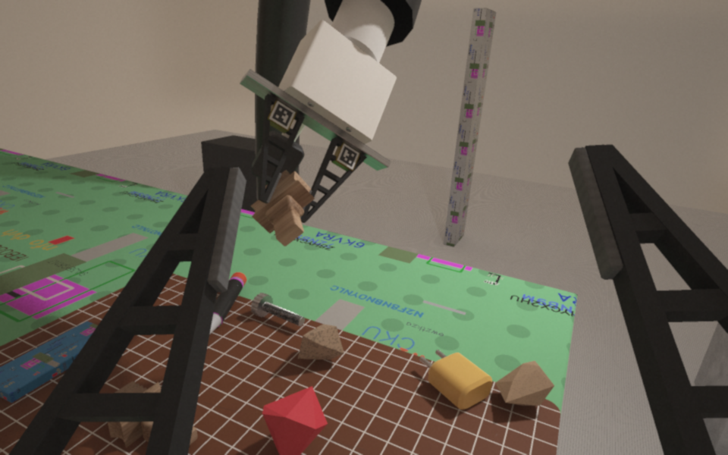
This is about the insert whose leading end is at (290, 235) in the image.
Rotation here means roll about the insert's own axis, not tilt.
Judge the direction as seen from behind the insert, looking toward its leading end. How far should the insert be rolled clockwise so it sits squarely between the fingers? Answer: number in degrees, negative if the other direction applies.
18
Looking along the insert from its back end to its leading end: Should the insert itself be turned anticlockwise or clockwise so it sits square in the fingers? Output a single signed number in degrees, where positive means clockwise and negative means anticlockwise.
18
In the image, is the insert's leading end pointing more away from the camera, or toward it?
toward
